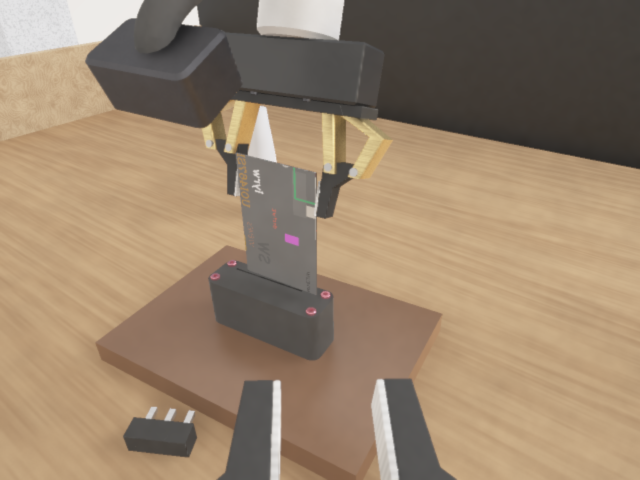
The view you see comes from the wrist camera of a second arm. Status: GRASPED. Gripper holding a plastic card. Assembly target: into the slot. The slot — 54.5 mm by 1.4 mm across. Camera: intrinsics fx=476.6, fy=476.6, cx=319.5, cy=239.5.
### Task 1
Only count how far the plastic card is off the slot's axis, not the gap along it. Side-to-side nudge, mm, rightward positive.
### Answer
-9 mm
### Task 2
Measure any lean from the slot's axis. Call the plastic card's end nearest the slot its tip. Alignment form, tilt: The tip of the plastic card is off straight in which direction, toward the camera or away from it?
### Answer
The tip is off straight by 2° away from the camera.
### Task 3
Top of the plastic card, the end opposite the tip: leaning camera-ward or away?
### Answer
Camera-ward
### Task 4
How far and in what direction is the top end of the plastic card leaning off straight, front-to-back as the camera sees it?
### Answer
2° toward the camera
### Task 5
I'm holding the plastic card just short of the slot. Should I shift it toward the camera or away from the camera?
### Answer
I should shift it away from the camera.
